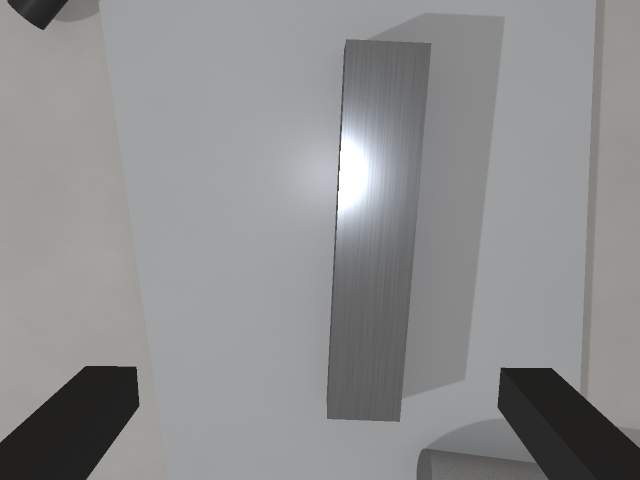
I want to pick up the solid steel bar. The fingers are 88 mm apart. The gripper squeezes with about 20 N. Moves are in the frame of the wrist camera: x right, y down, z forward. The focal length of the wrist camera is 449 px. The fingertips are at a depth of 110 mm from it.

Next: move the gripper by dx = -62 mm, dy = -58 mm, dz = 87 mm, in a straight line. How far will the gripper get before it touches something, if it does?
All the way
